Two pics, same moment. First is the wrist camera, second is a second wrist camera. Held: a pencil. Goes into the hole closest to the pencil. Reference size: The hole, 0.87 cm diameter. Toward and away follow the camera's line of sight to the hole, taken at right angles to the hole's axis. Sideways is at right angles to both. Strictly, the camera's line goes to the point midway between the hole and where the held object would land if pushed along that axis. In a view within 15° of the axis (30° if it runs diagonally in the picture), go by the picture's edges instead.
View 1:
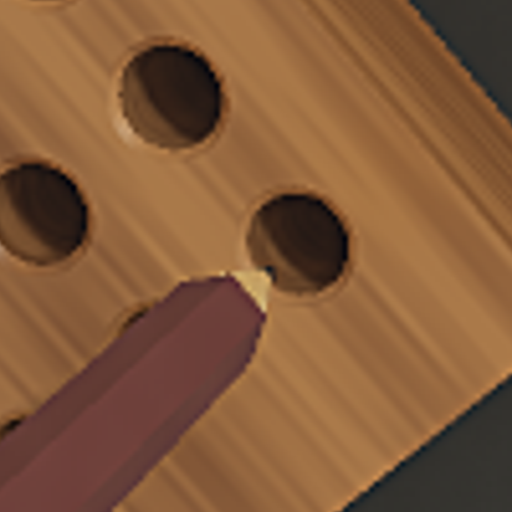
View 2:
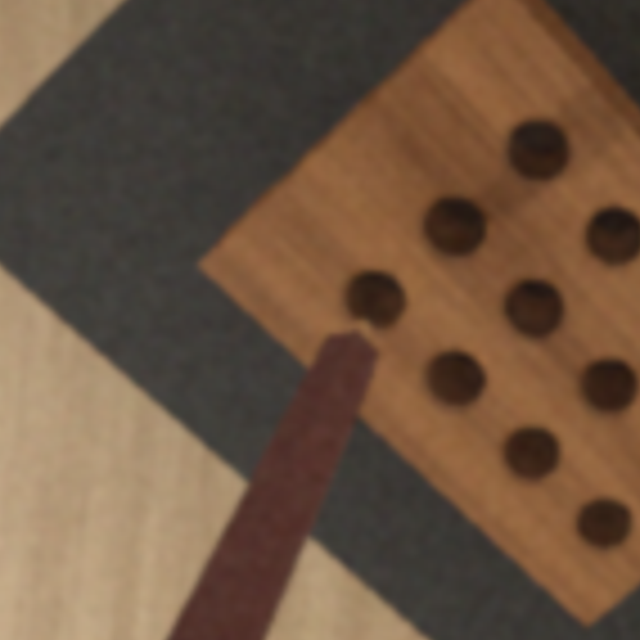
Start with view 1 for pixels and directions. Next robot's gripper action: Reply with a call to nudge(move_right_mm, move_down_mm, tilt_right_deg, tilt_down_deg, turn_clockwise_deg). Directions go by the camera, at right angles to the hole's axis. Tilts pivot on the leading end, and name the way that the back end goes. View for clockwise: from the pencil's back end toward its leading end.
nudge(0.0, 0.2, 0, 0, 0)
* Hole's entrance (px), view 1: (295, 247)
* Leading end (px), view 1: (269, 270)
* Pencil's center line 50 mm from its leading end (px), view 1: (75, 459)
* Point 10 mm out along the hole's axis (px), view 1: (265, 276)
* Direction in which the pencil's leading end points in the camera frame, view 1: [0.11, -0.32, 0.94]
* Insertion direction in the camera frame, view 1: [0.11, -0.32, 0.94]
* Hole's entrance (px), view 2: (375, 301)
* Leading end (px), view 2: (367, 320)
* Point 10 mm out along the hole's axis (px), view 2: (365, 322)
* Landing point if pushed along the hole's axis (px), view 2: (375, 302)
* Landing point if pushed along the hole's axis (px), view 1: (295, 245)
